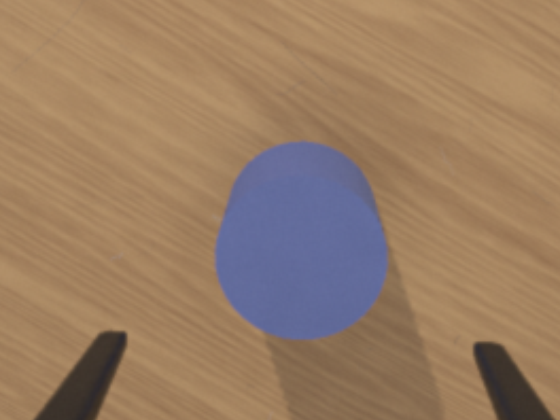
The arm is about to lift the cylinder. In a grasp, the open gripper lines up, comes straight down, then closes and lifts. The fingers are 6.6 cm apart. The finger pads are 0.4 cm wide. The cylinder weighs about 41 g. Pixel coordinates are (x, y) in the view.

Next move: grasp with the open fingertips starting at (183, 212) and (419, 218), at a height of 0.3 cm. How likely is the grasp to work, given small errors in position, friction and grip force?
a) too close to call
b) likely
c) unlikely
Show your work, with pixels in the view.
Way in: clear.
The fingers overlap it by 3.0 cm from their tips.
Width at the pads: 4.1 cm
Once gripped, the pads press on it head-on.
Weight: about 41 g
Center of mass: (301, 234), 0.1 cm horizontally from the middle of where it's gripped
The pads can hold that.
Answer: b
